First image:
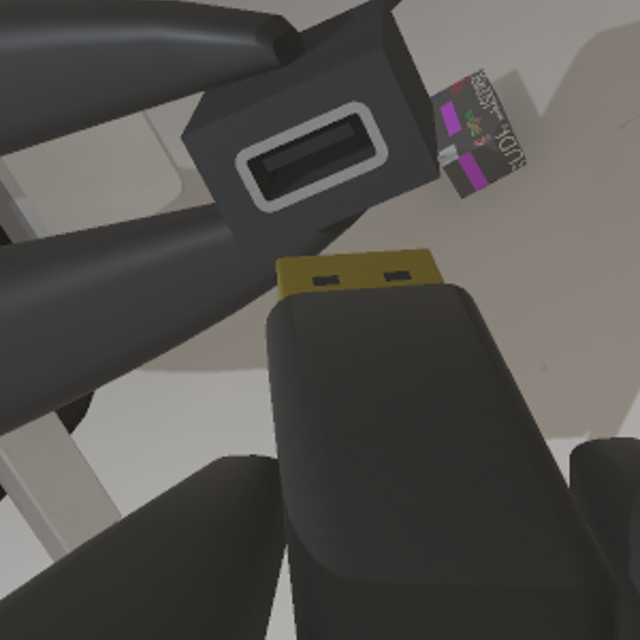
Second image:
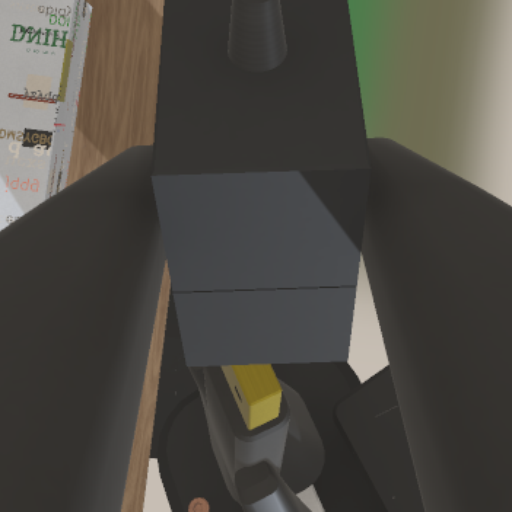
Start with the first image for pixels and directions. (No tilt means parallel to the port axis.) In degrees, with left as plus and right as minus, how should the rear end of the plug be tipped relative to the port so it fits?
+7°
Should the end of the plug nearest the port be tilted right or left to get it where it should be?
right
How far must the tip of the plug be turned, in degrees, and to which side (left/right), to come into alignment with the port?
7 degrees, right
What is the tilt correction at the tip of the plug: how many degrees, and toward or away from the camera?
2° toward the camera
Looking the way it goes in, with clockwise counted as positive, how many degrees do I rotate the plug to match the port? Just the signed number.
-23
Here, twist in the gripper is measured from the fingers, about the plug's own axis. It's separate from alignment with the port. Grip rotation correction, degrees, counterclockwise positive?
+2°
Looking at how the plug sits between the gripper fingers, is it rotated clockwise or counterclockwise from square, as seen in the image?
Clockwise
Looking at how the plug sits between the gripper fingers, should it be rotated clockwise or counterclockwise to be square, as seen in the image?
Counterclockwise
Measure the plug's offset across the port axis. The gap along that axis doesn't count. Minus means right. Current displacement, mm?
-5.1 mm
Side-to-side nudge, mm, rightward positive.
-5.1 mm
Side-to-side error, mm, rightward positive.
5.1 mm
